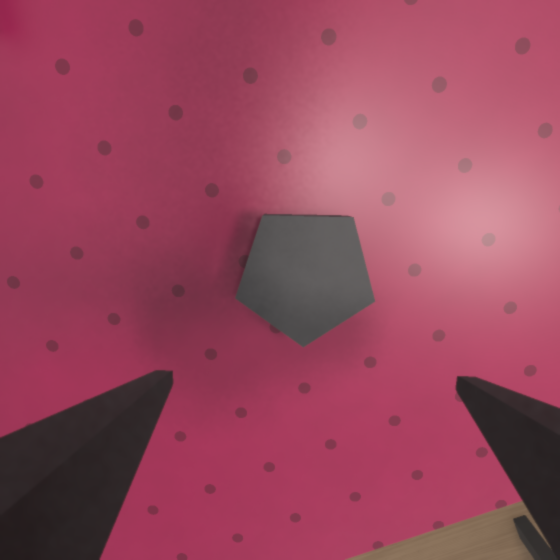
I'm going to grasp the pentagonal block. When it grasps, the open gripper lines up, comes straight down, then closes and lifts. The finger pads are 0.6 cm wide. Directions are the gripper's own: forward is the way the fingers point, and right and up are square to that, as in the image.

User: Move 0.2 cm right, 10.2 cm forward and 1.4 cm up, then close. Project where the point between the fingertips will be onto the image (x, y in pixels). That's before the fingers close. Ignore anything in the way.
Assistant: (305, 272)

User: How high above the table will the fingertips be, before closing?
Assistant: 0.7 cm

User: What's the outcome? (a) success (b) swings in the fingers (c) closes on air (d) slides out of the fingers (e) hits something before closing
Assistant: a
